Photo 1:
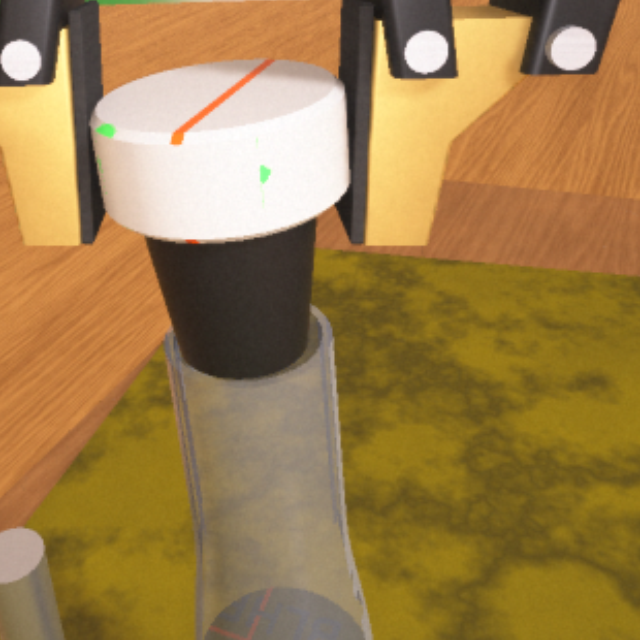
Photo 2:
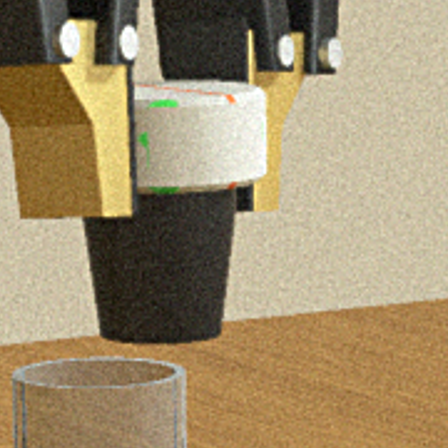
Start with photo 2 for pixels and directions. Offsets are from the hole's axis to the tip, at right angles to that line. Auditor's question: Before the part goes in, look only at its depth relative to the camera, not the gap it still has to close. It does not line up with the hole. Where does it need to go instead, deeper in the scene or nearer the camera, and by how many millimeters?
Deeper in the scene, 6.1 mm
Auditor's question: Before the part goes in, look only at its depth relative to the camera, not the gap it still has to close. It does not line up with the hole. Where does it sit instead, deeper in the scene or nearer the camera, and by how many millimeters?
Nearer the camera, 6.1 mm
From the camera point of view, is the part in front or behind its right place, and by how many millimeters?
In front, 6.1 mm
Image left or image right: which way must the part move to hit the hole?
Image left
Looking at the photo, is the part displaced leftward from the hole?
No
